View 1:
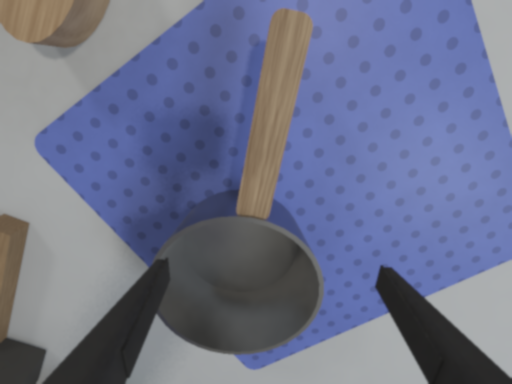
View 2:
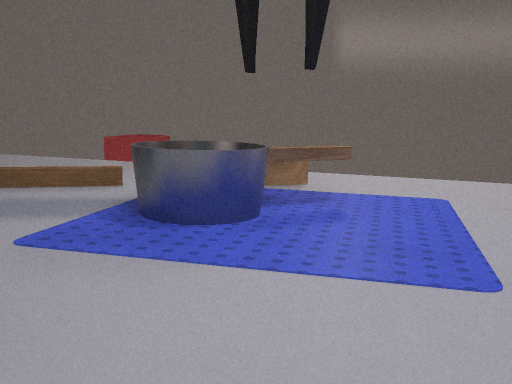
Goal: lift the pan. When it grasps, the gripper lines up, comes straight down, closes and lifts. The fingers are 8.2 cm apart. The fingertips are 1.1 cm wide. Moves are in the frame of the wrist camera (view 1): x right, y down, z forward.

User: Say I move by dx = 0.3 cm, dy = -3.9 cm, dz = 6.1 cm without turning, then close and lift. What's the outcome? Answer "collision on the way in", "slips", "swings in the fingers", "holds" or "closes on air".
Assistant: closes on air
